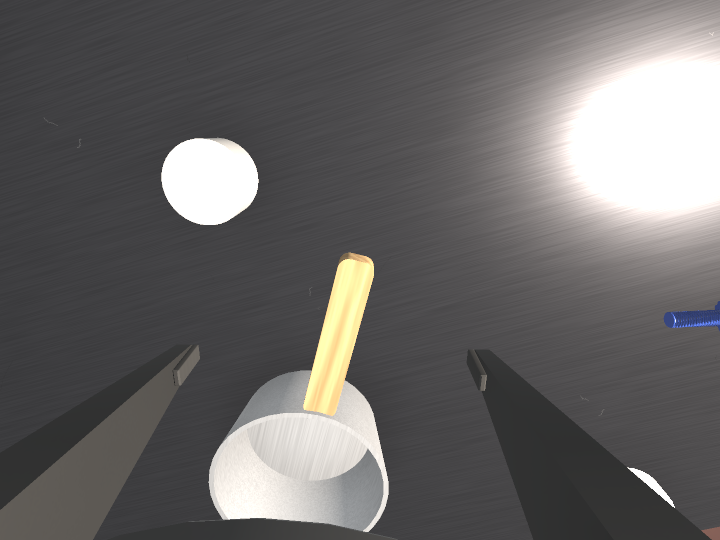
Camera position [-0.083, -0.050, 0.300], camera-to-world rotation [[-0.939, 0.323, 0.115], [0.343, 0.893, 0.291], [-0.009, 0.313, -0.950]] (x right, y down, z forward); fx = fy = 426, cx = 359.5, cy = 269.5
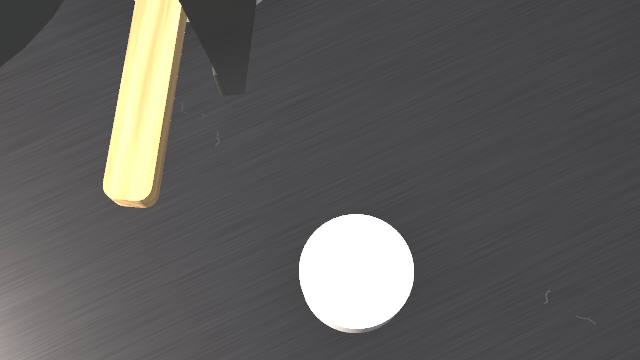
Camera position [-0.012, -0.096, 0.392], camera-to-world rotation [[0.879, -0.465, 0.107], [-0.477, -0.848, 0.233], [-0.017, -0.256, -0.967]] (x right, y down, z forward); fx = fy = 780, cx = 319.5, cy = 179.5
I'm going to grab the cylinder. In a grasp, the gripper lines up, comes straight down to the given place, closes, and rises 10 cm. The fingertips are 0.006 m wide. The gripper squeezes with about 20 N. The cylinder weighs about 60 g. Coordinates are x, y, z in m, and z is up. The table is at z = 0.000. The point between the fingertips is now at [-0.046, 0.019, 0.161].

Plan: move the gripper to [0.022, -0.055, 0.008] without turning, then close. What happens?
It's held firmly, and lifts cleanly.

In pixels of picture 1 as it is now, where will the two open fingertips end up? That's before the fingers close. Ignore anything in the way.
[143, 178] and [288, 180]
